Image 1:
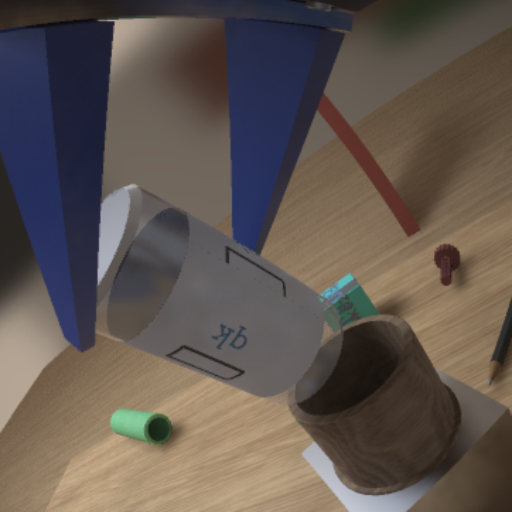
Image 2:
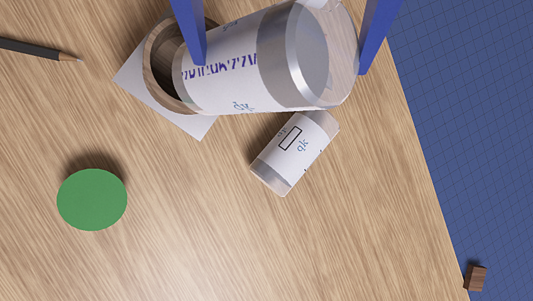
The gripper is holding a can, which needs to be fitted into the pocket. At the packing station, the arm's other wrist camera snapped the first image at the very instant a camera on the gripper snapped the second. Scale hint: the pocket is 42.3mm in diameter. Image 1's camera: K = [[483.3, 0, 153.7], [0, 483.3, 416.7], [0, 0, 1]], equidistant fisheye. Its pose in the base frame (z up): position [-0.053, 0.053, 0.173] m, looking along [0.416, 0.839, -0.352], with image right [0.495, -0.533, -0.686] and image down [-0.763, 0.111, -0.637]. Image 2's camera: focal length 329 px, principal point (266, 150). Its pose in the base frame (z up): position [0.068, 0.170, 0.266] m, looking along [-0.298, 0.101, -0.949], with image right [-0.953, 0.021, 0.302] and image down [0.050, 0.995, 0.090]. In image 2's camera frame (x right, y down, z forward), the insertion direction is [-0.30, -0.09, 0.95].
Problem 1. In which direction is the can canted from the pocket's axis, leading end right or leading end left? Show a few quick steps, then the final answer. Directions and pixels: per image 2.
Leading end at (205, 76)
50 mm back along its center line: (278, 61)
If it were straight, that would be at (224, 58)
The difference has a component of 57.1 px right
At about 2.73 px/mm, that's 57.1 / 2.73 = 20.9 mm
Its back end leans asin(20.9 / 50) = 25° that way, so its leading end points left
So: Left

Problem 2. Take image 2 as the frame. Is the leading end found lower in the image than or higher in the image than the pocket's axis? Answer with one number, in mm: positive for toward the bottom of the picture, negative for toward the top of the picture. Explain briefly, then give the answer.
Leading end at (205, 76), pocket at (193, 62)
Gap along the axis ≈ 13.5 mm
Pushed straight in, it lands at (202, 79)
Its miss has a component of 17.2 px toward the bottom of the picture
Scale that way ≈ 1.96 px/mm
Offset = 17.2 / 1.96 = 8.8 mm
So: 8.8

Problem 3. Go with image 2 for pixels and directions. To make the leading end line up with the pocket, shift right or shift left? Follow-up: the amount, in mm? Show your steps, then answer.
Leading end at (205, 76), pocket at (193, 62)
Gap along the axis ≈ 13.5 mm
Pushed straight in, it lands at (202, 79)
Its miss has a component of 9.0 px right
Scale that way ≈ 1.96 px/mm
Offset = 9.0 / 1.96 = 4.6 mm
So: Left, 4.6 mm
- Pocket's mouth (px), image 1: (347, 365)
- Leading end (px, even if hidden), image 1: (299, 350)
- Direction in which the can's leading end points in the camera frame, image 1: [0.82, 0.26, 0.50]
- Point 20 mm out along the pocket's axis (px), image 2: (197, 55)
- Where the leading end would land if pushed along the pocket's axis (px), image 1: (322, 379)

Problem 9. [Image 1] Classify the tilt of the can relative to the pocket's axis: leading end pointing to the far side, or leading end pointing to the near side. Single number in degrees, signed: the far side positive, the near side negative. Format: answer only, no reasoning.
19

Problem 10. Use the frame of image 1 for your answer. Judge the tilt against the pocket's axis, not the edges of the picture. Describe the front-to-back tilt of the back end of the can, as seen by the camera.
Leaning toward the camera

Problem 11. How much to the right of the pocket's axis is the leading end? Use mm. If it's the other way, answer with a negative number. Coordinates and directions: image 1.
-9.5

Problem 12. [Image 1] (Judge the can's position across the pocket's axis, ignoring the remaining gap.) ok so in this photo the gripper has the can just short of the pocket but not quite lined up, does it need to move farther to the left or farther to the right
farther to the right
